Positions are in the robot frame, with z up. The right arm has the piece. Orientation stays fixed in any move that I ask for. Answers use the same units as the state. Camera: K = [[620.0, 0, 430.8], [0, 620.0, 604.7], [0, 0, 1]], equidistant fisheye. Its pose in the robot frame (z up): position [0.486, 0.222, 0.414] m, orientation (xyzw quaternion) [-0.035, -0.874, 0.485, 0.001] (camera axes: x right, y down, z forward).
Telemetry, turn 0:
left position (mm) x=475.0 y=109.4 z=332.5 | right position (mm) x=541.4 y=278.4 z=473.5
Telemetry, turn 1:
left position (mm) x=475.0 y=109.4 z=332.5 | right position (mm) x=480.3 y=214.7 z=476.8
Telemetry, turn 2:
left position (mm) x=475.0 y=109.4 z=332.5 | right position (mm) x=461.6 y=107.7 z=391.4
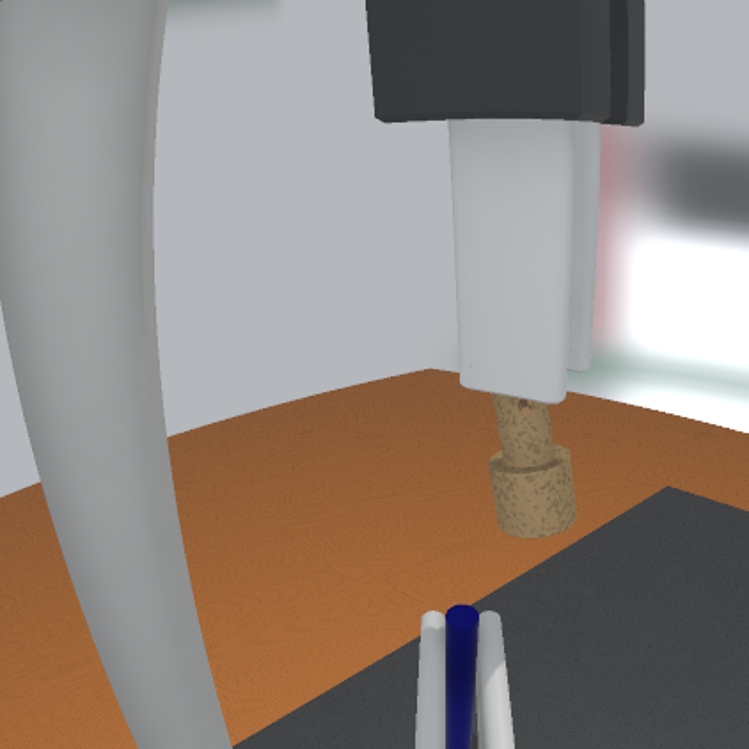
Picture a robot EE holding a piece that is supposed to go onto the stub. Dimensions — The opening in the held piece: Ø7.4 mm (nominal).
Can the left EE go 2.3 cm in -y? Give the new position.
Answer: x=475.0 y=86.4 z=332.5
